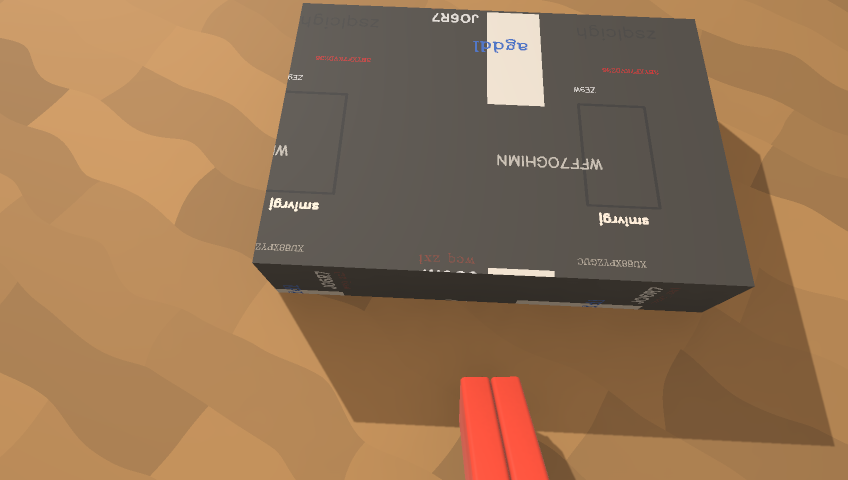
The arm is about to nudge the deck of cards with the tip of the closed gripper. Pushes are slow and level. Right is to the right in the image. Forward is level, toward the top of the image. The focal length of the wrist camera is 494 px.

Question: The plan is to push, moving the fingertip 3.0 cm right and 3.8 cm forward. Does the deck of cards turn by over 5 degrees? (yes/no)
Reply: yes
